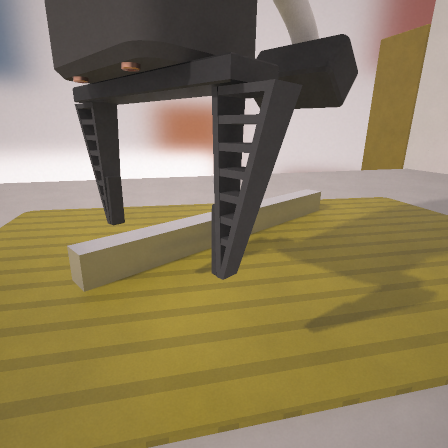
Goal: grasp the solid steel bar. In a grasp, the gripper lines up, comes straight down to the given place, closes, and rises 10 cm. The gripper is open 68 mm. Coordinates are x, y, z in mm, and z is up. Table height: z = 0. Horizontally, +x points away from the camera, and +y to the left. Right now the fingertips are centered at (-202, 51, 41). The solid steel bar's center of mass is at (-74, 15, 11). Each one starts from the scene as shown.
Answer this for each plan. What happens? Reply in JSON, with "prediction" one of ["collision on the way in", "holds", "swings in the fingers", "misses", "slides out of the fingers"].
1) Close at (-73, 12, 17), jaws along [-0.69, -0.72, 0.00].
{"prediction": "holds"}
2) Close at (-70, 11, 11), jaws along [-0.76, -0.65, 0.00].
{"prediction": "holds"}
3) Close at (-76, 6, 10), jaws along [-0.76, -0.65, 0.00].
{"prediction": "holds"}
